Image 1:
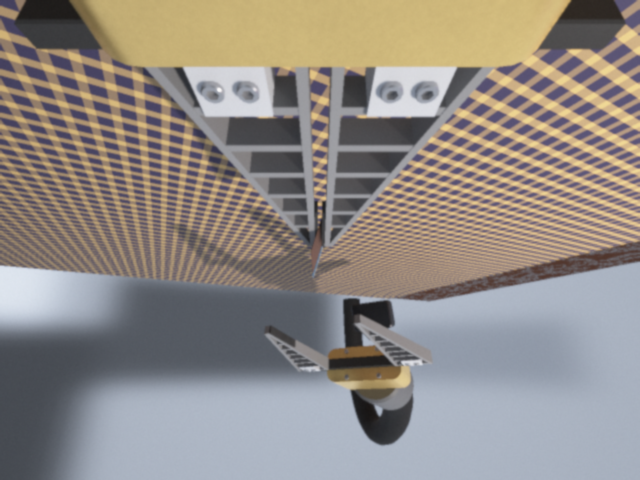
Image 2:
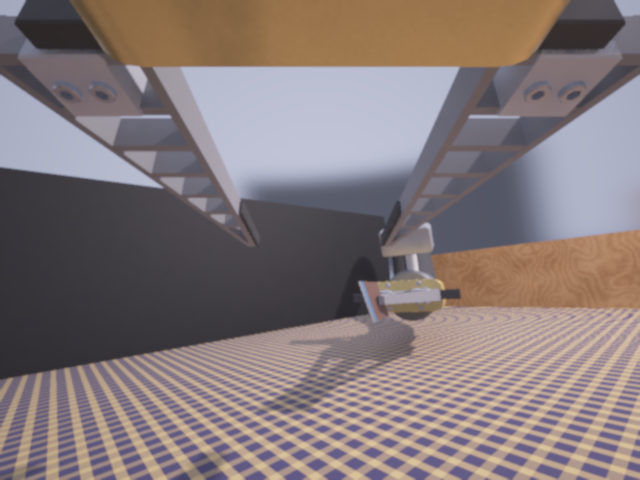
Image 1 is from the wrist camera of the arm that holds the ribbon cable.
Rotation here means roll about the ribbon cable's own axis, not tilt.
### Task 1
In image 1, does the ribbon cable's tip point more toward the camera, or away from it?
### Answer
Away
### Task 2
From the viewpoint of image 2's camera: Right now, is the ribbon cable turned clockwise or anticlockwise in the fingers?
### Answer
Anticlockwise
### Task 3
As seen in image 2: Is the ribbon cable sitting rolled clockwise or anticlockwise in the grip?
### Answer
Anticlockwise
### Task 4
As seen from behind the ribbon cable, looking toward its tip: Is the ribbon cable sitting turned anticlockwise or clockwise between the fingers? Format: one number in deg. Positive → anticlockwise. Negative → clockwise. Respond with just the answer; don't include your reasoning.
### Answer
-16.3
